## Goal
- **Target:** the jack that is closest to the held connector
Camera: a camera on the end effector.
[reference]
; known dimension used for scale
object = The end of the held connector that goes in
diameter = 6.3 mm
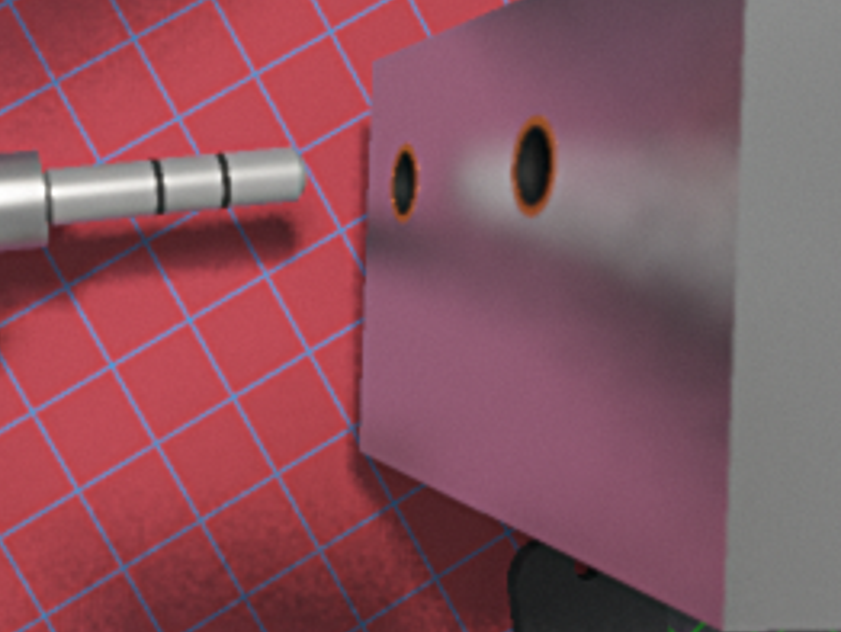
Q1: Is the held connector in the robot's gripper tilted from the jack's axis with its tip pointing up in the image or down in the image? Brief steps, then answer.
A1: Tip at (300, 173)
30 mm back along its center line: (41, 198)
If it were straight, that would be at (40, 162)
The difference has a component of 35.7 px down in the image
At about 8.96 px/mm, that's 35.7 / 8.96 = 4.0 mm
Its tail end leans asin(4.0 / 30) = 8° that way, so its tip points up in the image
Answer: Up

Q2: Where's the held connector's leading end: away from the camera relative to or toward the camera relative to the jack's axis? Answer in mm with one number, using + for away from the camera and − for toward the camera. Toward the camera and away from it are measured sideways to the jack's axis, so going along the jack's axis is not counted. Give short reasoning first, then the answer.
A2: Tip at (300, 173), jack at (404, 183)
Gap along the axis ≈ 9.5 mm
Pushed straight in, it lands at (380, 176)
Its miss has a component of 24.3 px away from the camera
Scale that way ≈ 2.99 px/mm
Offset = 24.3 / 2.99 = 8.1 mm
Answer: 8.1
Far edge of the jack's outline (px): (393, 182)
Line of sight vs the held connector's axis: 74°
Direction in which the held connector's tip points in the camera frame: [0.98, -0.10, 0.15]
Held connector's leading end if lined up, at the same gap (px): (320, 179)
